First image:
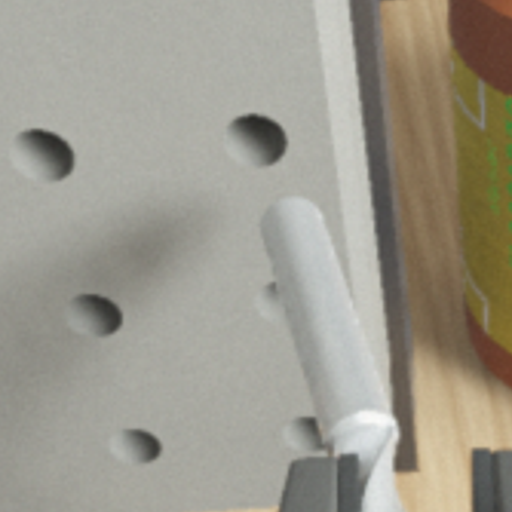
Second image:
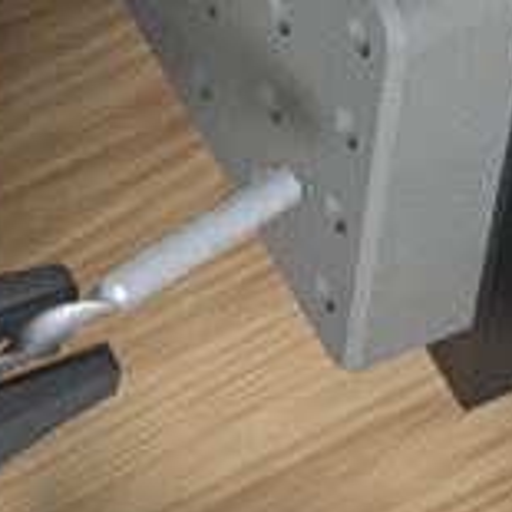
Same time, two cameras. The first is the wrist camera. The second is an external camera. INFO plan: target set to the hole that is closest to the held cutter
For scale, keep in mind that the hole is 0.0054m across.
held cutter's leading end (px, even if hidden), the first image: (289, 221)
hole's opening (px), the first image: (255, 141)
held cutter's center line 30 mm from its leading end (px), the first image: (372, 474)
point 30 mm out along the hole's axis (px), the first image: (238, 396)
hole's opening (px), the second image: (346, 127)
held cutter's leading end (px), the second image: (290, 180)
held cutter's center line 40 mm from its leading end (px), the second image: (21, 350)
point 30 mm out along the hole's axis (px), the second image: (117, 219)
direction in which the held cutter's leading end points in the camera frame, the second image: [0.80, -0.54, 0.26]
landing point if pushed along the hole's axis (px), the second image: (356, 154)
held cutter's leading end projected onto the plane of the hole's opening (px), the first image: (292, 156)

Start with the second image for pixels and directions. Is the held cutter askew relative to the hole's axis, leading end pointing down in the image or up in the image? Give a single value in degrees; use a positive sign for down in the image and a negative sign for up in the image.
-9

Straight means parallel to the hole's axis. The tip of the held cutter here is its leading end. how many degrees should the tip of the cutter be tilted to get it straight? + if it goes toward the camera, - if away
+9°

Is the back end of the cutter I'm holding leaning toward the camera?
Yes.

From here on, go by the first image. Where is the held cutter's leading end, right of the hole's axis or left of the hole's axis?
right

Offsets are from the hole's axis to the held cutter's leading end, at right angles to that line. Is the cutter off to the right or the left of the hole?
It's off to the right.

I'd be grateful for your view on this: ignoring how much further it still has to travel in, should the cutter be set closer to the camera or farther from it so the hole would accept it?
closer

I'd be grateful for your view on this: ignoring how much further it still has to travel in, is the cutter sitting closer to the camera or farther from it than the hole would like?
farther
